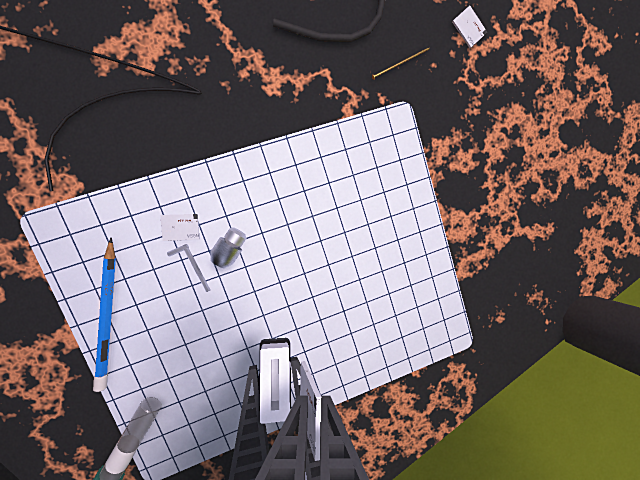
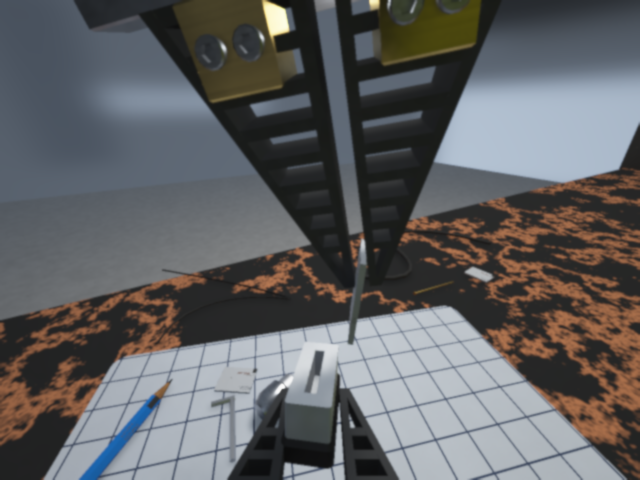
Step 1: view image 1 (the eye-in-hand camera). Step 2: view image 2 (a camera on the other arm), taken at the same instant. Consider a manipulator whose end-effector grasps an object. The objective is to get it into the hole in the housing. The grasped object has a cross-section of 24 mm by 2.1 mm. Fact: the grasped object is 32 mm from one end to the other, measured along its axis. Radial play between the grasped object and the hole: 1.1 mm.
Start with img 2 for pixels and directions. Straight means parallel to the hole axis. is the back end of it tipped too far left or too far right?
right
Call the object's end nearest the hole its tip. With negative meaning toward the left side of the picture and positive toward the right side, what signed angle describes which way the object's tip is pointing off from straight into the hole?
-5°
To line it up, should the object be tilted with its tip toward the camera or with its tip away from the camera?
Tilt it 10° with its tip toward the camera.
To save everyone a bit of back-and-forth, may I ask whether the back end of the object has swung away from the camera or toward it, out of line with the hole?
Toward
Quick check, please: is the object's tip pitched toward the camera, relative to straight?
No
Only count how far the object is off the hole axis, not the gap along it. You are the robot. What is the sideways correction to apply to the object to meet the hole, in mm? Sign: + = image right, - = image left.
-13.8 mm
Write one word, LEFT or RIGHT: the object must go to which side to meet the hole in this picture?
LEFT
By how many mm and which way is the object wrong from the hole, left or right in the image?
13.8 mm right
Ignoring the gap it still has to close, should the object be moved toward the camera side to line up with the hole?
Yes
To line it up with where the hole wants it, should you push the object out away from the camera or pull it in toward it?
Pull in
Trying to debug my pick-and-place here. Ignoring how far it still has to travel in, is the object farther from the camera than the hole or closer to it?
Farther
